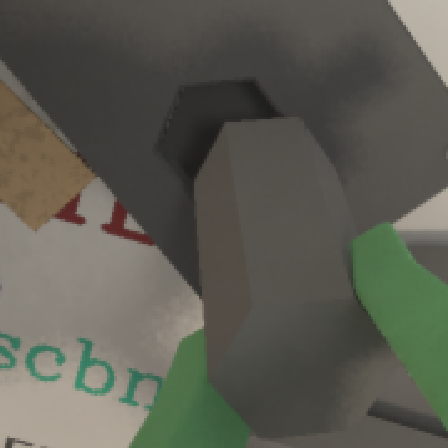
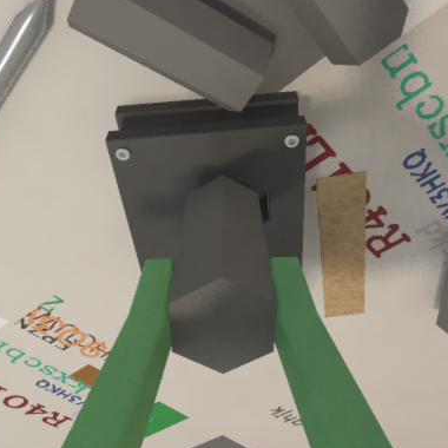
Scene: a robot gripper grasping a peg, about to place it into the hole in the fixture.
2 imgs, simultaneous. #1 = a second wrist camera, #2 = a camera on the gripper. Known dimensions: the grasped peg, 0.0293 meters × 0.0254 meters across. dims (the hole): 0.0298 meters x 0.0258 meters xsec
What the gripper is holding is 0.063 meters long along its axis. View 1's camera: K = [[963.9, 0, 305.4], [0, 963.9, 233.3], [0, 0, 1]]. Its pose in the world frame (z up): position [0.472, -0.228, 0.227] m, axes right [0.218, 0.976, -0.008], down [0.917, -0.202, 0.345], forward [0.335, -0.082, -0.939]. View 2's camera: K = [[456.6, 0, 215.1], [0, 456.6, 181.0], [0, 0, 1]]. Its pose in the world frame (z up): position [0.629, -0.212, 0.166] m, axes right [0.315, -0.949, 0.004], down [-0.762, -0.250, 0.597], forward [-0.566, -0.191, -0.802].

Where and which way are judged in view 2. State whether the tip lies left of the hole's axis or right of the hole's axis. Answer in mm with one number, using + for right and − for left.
-5.3
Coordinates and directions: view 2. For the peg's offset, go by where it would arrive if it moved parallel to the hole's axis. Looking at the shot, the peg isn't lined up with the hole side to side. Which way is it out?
Left
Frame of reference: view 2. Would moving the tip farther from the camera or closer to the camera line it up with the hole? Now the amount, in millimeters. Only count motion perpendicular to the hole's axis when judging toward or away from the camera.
8.2 mm farther
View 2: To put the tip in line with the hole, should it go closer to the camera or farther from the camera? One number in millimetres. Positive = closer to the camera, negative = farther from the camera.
-8.2
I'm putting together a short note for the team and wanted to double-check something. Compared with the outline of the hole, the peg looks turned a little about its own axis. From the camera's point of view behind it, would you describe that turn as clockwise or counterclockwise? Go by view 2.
Clockwise
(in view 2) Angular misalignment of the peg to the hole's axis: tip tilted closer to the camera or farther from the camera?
farther
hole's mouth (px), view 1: (225, 144)
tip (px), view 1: (265, 176)
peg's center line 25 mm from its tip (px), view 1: (278, 240)
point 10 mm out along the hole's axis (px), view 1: (221, 157)
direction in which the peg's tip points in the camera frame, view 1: [-0.13, -0.52, 0.85]
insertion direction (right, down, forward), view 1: [0.01, -0.34, 0.94]
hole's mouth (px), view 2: (236, 208)
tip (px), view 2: (223, 212)
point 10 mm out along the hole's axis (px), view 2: (237, 225)
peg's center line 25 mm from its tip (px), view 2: (222, 247)
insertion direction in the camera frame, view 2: [0.00, -0.60, 0.80]
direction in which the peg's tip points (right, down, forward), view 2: [0.02, -0.39, 0.92]
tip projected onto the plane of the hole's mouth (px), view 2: (222, 193)
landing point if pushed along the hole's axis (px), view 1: (267, 161)
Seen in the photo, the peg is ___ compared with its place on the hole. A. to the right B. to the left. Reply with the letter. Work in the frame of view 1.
A
